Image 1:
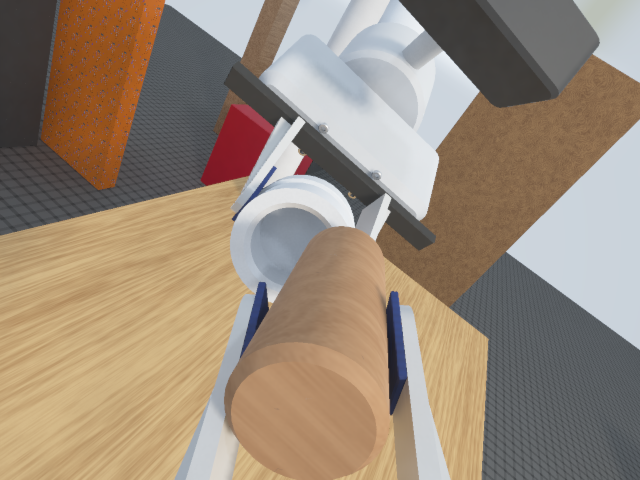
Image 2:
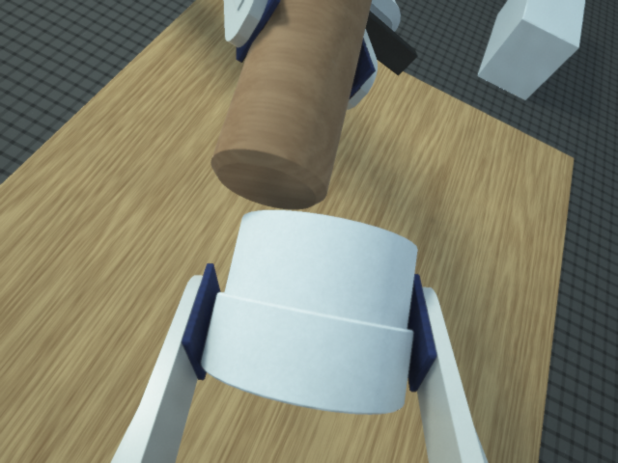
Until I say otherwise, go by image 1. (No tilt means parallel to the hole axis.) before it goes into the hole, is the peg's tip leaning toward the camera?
yes

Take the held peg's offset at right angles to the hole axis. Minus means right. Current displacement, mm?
-18.7 mm

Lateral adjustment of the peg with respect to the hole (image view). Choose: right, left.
Left

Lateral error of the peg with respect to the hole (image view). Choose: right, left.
Right

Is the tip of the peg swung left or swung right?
It's swung right.
